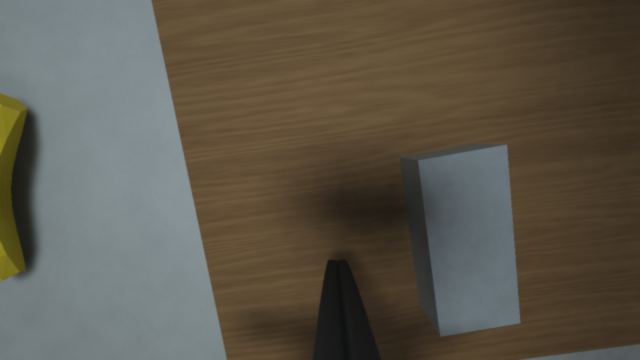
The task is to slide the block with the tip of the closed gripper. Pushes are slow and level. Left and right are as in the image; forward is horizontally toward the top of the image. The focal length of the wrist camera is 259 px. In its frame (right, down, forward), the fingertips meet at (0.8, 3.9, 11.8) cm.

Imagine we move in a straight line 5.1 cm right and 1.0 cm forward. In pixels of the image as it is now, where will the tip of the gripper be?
(449, 243)

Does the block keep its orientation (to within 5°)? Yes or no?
Yes

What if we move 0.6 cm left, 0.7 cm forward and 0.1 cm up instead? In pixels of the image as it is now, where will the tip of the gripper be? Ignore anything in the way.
(323, 251)
